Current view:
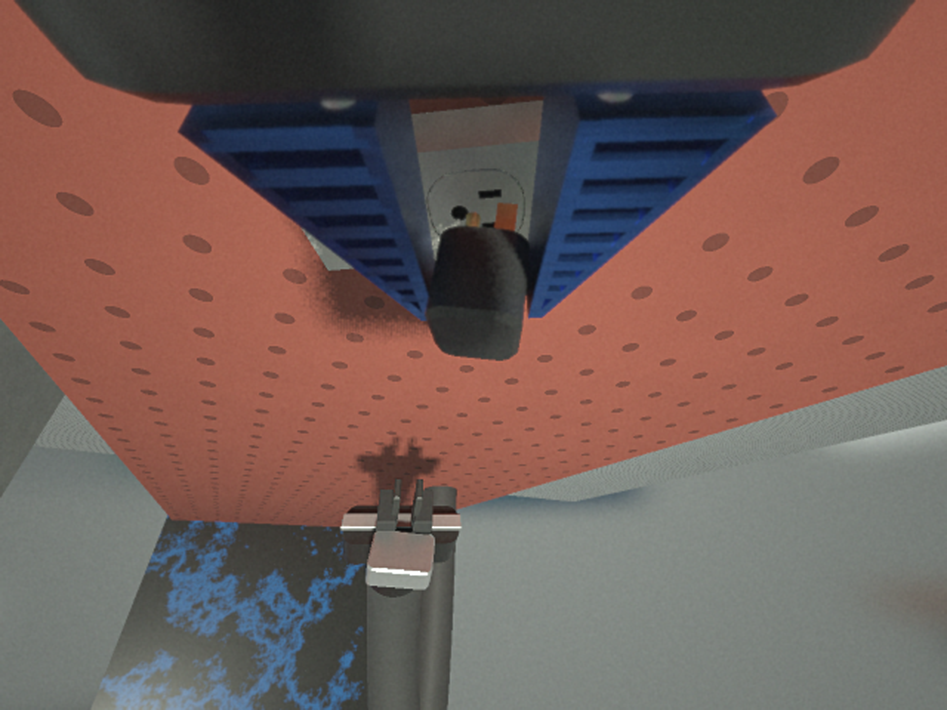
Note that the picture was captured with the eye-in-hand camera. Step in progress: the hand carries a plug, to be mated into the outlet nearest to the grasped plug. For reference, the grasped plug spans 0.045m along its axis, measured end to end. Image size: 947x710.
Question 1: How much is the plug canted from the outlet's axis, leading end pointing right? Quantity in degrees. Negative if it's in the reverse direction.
+8

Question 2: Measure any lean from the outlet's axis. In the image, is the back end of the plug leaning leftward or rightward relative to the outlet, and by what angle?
Leftward, 8°

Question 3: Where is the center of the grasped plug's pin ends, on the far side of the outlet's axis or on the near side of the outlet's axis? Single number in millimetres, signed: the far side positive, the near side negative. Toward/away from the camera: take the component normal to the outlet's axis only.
-3

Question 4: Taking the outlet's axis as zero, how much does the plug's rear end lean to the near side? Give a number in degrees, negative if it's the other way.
-10

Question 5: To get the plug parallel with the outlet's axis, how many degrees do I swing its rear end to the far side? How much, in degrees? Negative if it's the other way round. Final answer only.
-10
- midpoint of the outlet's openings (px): (476, 211)
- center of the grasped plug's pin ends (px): (491, 217)
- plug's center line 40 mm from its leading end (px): (476, 326)
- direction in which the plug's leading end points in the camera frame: [0.12, -0.93, 0.35]
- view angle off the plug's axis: 48 deg
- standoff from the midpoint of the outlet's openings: 7 mm
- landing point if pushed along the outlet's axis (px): (490, 203)
